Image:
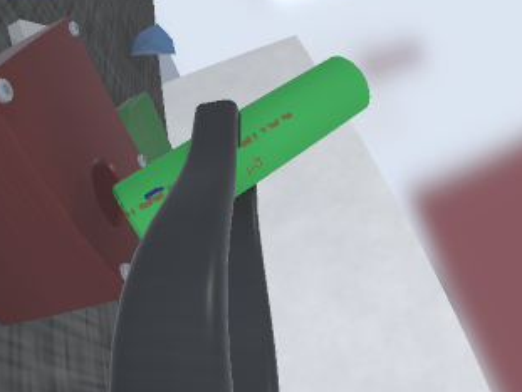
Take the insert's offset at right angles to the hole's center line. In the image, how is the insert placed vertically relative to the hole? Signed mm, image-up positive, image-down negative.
-10.5 mm

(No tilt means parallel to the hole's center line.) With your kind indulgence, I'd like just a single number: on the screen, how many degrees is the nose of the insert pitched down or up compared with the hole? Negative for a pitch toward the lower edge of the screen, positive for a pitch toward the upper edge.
-12.3°

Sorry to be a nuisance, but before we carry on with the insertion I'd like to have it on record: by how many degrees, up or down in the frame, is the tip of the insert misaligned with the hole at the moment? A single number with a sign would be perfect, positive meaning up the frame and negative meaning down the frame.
-12.3°

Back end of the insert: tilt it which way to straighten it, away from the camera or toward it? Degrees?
Toward the camera, 20.3°

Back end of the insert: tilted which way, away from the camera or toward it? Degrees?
Away from the camera, 20.3°

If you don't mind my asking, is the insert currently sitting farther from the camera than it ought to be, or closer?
closer

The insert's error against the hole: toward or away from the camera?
Toward
